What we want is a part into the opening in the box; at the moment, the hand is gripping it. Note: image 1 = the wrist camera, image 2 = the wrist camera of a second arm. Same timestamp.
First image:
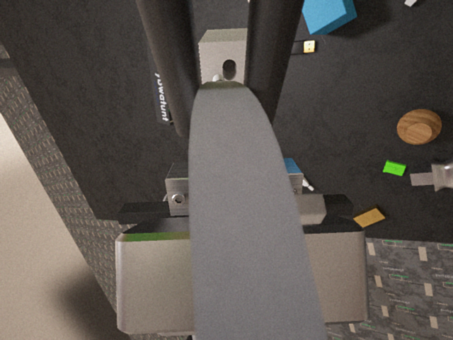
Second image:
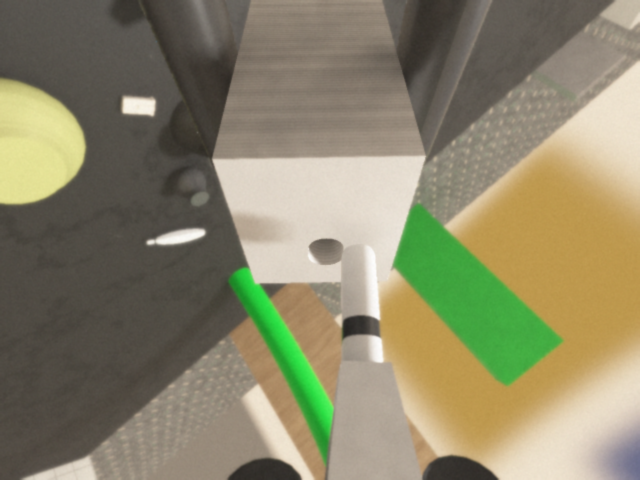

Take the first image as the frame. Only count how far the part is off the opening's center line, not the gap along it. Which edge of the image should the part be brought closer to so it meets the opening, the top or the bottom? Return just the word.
top
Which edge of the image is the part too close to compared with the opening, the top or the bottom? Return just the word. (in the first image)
bottom
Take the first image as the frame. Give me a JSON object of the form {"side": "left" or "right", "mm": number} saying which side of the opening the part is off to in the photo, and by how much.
{"side": "left", "mm": 3}
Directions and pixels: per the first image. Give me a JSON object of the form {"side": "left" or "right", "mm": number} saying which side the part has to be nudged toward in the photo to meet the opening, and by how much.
{"side": "right", "mm": 3}
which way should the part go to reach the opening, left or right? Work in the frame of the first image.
right
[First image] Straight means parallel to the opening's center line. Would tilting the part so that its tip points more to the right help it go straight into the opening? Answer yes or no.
yes
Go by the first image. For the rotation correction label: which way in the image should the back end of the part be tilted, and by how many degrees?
Left, 2°
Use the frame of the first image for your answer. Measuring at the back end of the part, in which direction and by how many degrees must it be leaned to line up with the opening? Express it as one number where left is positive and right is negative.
+2°
